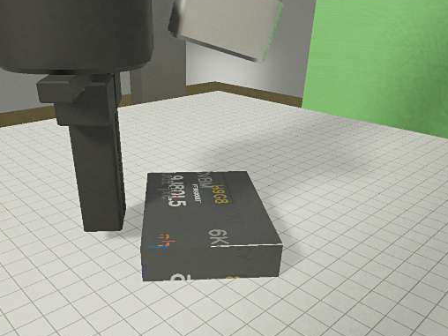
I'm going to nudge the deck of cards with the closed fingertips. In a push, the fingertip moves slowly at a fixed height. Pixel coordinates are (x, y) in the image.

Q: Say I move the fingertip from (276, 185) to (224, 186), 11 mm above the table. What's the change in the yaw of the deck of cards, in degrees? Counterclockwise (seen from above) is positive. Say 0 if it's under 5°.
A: 19
